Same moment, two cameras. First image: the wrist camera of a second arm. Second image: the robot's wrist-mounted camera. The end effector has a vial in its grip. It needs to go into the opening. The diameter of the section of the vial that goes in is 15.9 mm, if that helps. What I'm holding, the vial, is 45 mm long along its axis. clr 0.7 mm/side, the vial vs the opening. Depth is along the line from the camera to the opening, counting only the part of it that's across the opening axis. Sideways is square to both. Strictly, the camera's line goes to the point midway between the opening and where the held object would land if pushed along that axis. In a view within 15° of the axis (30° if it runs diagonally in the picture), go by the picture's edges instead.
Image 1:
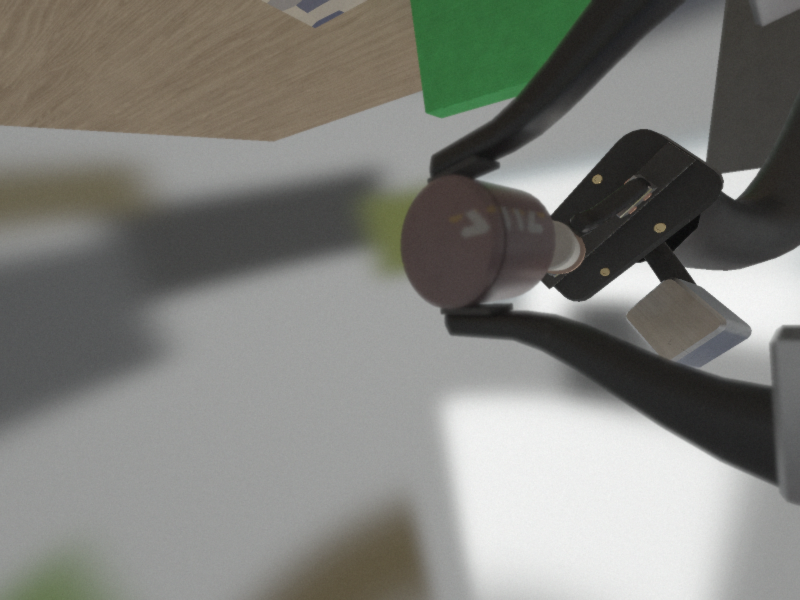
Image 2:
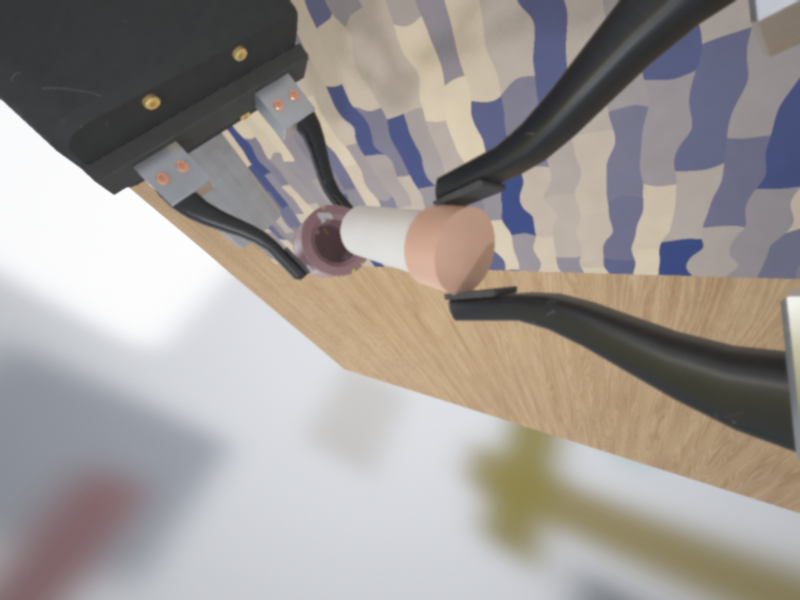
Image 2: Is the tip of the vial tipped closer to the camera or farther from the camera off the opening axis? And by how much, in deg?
4 degrees closer
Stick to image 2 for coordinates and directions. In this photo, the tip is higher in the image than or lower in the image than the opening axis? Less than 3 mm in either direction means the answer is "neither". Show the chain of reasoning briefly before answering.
Tip at (361, 230), opening at (337, 240)
Gap along the axis ≈ 27.1 mm
Pushed straight in, it lands at (339, 241)
Its miss has a component of 1.2 px down in the image
Scale that way ≈ 2.58 px/mm
Offset = 1.2 / 2.58 = 0.5 mm
Answer: neither
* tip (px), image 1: (547, 245)
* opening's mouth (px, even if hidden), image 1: (501, 245)
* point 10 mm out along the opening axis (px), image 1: (521, 245)
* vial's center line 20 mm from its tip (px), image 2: (398, 238)
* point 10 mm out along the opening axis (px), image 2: (344, 237)
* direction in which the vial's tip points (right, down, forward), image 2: [-0.60, -0.27, 0.75]
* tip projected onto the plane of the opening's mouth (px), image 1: (499, 244)
